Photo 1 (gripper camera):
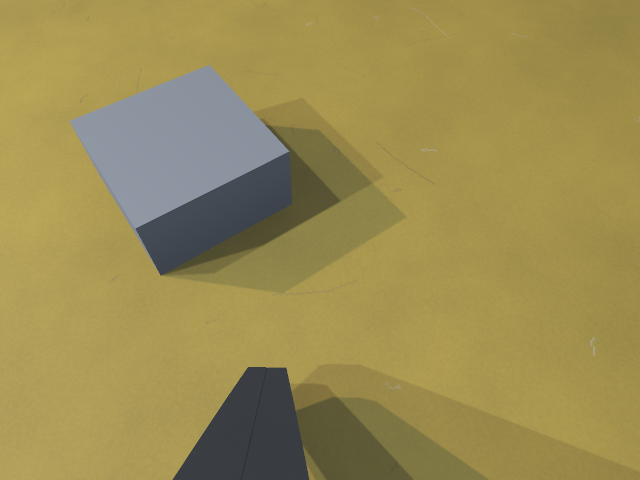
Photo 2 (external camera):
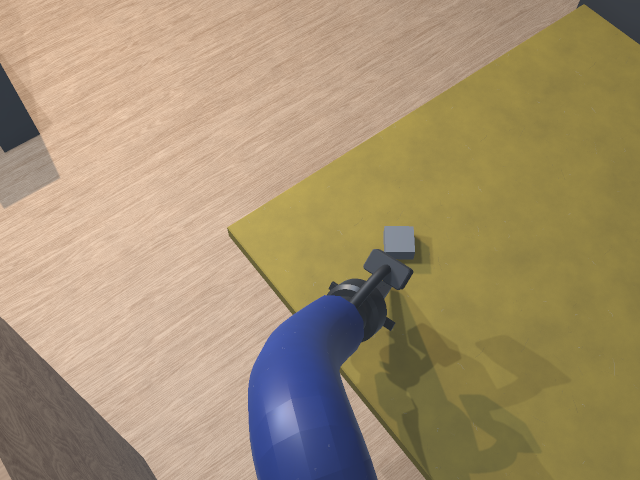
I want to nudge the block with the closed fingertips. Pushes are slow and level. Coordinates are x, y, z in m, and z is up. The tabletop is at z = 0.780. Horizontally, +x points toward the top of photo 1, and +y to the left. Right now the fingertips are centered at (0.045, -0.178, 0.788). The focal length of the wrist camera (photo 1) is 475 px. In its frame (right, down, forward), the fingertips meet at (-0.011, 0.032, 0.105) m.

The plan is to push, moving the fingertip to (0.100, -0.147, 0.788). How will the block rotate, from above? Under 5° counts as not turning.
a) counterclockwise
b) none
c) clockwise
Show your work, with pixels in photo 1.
The push goes from (268, 385) to (172, 191).
In photo 1, it goes mostly up.
The center of mass is at (186, 164). Projected to the push's height, it's at (188, 171).
The push's line passes left of the center of mass.
Pushing up, left of the center of mass, turns it clockwise.
Answer: c
